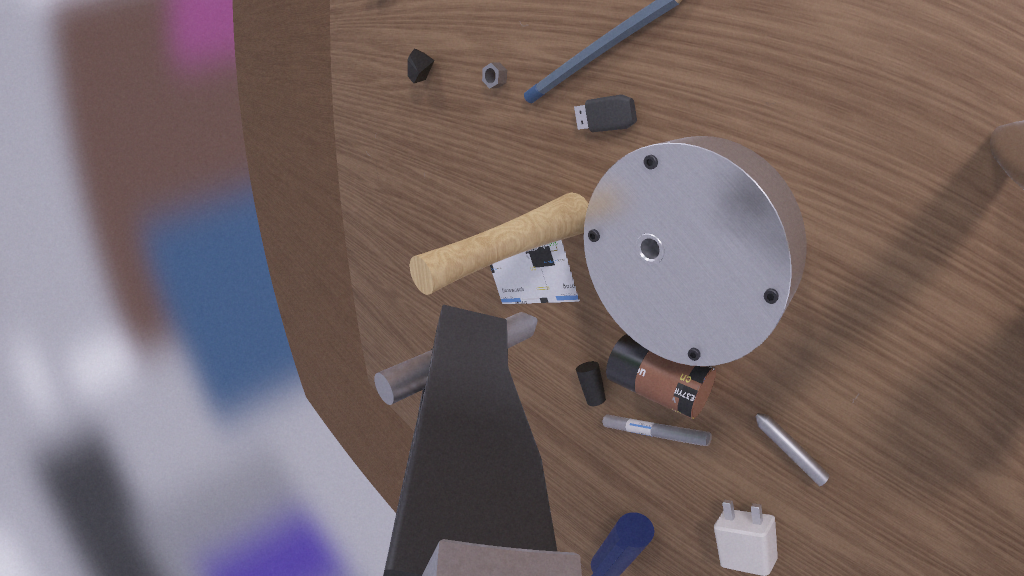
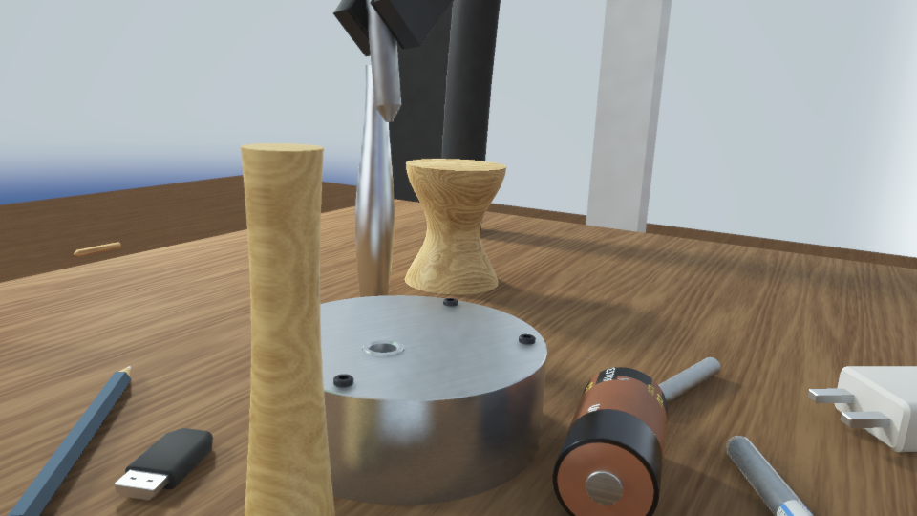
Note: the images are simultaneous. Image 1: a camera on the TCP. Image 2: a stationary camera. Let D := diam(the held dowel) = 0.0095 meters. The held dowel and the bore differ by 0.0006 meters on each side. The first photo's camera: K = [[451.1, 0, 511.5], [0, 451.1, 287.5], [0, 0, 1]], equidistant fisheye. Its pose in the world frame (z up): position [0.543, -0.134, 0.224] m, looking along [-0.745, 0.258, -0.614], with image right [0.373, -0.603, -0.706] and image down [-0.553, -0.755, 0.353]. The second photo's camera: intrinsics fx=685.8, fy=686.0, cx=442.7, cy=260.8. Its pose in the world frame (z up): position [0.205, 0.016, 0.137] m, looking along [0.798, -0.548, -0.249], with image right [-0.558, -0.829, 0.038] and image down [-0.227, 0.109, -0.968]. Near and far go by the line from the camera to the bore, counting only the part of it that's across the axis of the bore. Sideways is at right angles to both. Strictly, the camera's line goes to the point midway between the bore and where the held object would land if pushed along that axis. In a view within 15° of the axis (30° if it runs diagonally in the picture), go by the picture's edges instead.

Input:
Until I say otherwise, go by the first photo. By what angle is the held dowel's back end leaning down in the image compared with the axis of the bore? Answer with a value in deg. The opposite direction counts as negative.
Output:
-3.9
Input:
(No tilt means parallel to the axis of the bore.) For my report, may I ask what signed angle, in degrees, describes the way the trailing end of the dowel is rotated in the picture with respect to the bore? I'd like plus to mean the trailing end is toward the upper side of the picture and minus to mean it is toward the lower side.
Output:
+3.9°
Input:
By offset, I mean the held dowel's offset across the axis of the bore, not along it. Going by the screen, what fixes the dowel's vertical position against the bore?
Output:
Bring it higher
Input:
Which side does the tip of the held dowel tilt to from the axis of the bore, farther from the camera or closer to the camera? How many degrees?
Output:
6.3° farther
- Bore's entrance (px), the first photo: (649, 249)
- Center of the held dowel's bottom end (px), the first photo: (534, 320)
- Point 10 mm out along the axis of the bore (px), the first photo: (638, 255)
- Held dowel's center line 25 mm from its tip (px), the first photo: (484, 343)
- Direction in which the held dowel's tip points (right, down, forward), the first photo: [0.68, -0.25, 0.69]
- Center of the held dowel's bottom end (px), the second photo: (389, 121)
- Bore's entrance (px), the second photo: (383, 346)
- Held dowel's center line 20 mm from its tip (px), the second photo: (384, 63)
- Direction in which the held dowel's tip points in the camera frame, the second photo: [0.06, 0.98, 0.17]
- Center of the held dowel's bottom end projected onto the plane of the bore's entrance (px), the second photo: (385, 345)
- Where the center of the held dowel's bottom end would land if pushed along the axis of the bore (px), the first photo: (650, 250)
